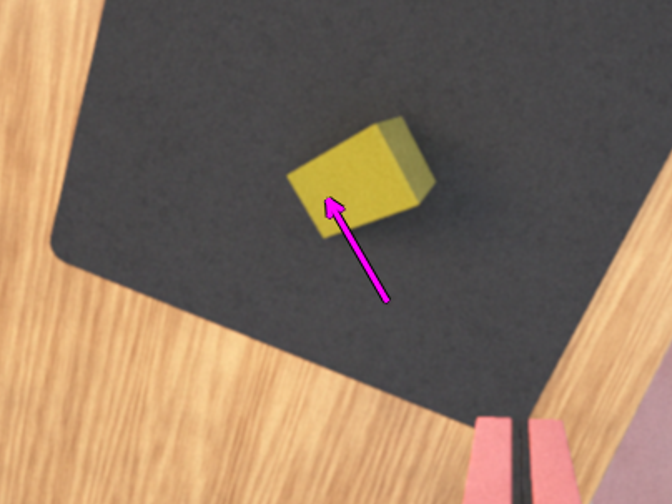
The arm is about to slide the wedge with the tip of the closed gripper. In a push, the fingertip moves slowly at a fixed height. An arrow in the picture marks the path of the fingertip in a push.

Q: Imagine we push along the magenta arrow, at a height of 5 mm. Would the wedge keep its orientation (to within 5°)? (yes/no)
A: no
